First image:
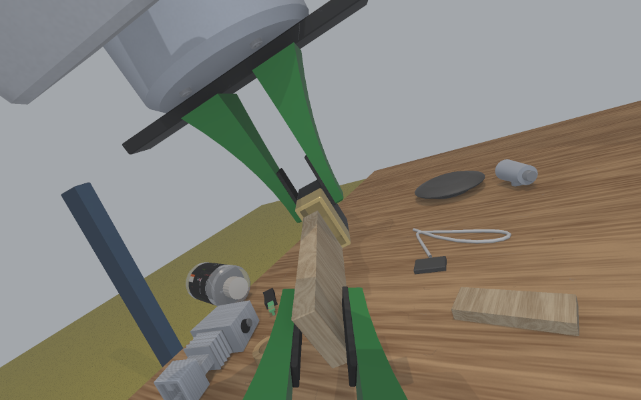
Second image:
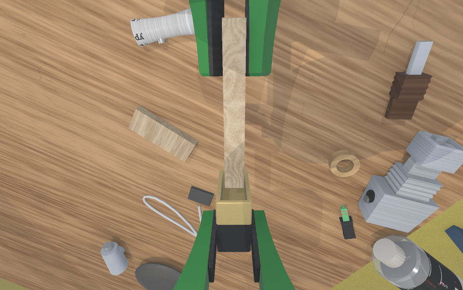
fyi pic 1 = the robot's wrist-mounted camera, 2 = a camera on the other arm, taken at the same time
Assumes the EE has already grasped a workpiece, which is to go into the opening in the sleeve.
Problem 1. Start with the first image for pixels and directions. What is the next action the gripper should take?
It's lined up and straight, so slide it straight in.
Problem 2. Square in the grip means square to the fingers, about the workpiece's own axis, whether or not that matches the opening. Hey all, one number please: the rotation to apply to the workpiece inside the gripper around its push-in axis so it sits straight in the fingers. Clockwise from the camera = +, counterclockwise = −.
29°
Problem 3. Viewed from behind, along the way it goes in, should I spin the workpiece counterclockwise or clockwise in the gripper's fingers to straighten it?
clockwise
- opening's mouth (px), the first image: (323, 227)
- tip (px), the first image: (323, 232)
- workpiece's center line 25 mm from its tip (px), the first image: (323, 266)
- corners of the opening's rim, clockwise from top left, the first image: (299, 211), (319, 201), (346, 243), (327, 252)
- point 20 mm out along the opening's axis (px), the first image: (324, 252)
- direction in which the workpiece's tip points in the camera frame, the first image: [0.00, -0.42, 0.91]
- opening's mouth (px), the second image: (233, 183)
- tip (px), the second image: (234, 175)
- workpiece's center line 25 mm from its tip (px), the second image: (234, 119)
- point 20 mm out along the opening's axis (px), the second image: (233, 140)
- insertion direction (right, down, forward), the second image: [0.01, 0.94, 0.33]
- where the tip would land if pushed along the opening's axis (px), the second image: (234, 183)
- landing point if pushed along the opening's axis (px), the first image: (323, 228)
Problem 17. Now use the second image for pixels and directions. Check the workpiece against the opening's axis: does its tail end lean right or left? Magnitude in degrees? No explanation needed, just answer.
0 degrees
